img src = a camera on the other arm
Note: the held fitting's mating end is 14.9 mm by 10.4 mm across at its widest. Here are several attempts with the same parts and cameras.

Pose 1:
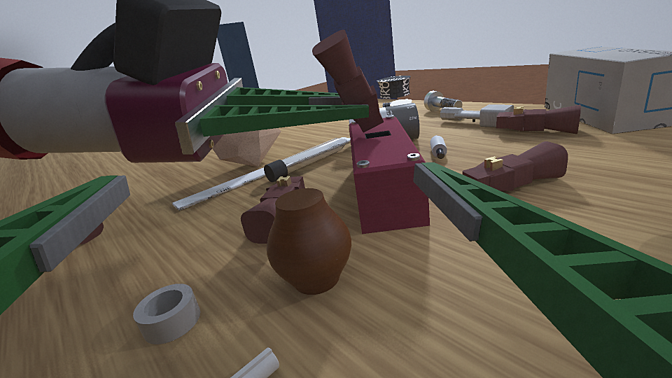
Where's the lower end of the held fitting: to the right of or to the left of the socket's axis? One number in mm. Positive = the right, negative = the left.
-2.7
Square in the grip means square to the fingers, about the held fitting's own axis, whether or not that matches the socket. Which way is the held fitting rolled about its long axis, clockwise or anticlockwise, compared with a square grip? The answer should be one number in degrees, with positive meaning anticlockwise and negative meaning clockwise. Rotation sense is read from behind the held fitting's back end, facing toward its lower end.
-1

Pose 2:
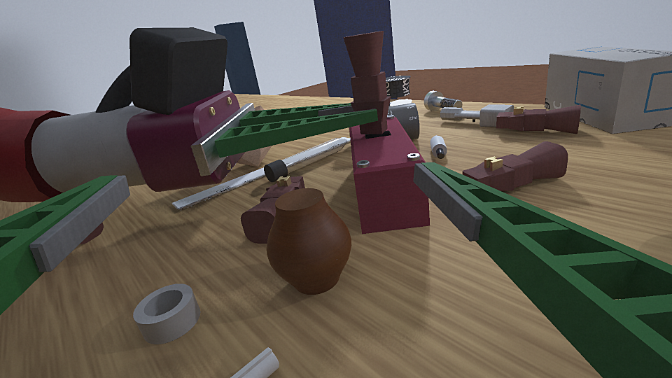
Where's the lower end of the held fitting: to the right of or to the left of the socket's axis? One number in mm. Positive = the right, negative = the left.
-2.1
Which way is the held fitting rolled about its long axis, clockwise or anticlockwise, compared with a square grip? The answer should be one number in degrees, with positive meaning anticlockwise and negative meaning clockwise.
-26

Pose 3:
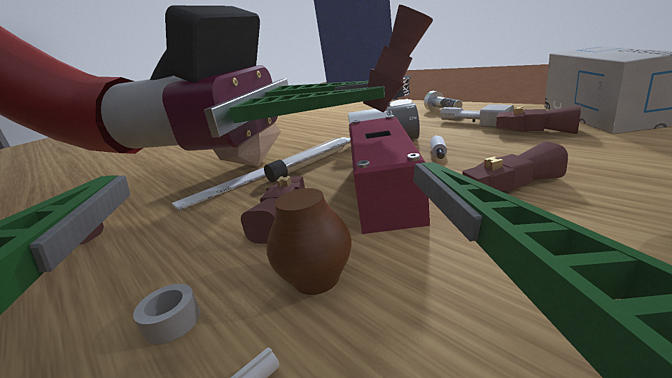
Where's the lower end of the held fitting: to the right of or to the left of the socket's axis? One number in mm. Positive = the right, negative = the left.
-0.4
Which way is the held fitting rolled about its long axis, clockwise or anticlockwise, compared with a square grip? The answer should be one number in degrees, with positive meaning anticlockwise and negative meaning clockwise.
-2

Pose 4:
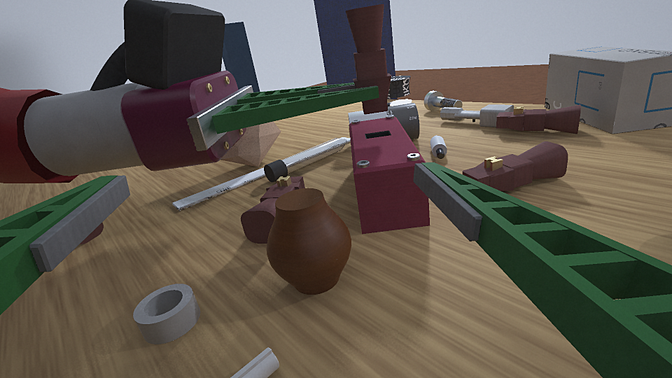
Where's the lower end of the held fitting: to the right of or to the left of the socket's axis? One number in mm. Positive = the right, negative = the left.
0.0
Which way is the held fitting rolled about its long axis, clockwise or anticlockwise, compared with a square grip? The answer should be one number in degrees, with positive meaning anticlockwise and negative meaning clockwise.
0

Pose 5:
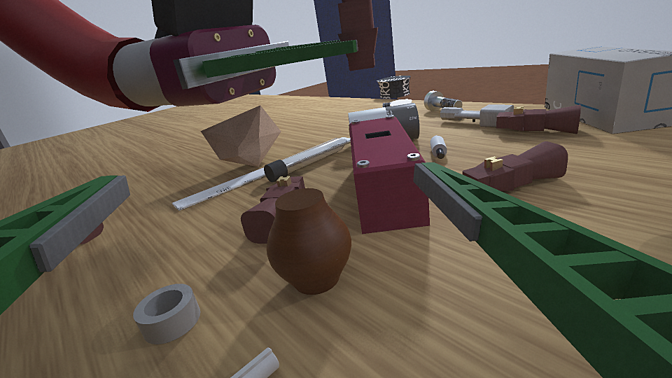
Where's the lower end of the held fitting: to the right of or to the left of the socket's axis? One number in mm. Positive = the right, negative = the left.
-4.8
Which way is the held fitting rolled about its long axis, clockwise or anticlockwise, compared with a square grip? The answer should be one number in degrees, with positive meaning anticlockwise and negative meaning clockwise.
19

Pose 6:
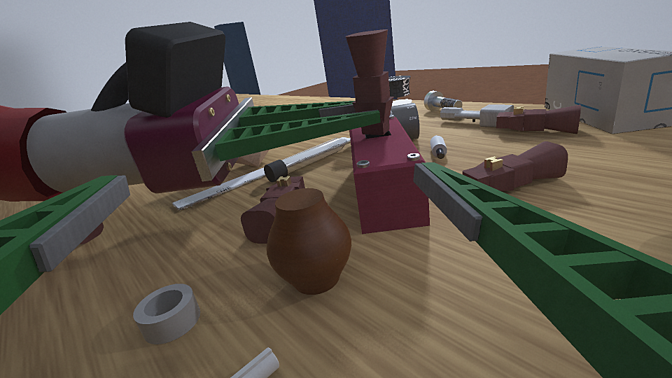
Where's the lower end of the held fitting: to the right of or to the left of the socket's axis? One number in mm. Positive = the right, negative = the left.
-1.0
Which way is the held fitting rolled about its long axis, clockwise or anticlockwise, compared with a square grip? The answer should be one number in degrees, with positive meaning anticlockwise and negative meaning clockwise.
-29

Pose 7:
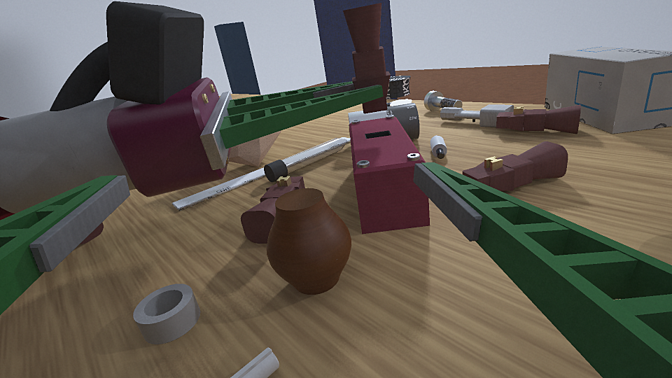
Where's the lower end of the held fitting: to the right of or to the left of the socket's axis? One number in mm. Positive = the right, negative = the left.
-0.1
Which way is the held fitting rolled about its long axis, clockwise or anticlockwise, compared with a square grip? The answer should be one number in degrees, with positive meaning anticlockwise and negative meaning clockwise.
-15

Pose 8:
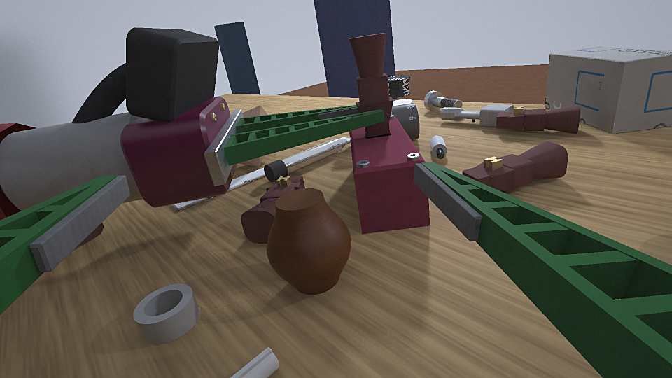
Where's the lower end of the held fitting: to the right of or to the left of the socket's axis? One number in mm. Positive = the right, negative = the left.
0.0
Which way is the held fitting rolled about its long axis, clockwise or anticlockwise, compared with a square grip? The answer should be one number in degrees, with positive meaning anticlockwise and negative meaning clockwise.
-9
